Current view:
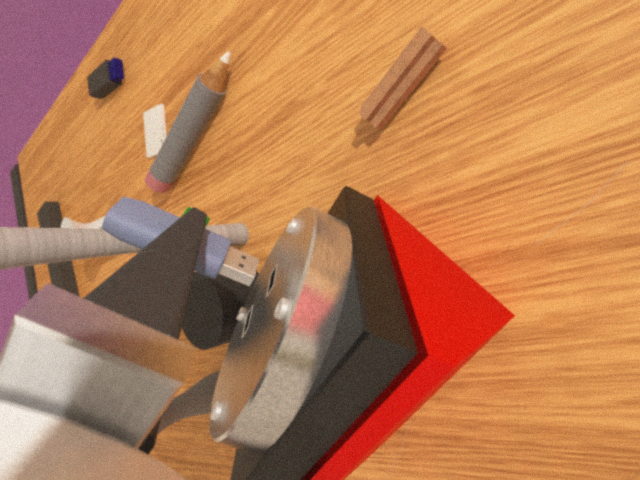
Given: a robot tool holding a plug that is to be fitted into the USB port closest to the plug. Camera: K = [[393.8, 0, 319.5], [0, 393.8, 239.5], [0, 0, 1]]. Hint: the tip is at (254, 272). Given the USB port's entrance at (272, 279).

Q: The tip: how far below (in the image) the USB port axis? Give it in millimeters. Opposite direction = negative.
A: 0
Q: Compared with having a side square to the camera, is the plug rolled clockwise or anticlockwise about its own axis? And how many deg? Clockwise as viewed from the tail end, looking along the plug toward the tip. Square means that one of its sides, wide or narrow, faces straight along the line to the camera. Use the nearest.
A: 35.3 deg clockwise
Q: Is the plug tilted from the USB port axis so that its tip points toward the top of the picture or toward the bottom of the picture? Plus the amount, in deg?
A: 0.1 deg up
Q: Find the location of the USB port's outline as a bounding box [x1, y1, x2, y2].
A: [267, 265, 276, 294]
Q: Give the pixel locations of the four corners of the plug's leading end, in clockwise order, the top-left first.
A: (259, 258), (254, 277), (249, 286), (254, 267)
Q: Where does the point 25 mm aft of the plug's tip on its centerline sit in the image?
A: (188, 244)
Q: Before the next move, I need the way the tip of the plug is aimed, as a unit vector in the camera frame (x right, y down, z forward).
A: [0.88, 0.41, 0.24]
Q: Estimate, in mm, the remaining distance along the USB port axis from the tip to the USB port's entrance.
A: 7 mm
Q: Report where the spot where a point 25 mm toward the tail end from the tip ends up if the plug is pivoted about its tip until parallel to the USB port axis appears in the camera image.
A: (188, 244)
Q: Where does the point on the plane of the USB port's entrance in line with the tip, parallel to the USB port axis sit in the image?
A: (272, 279)
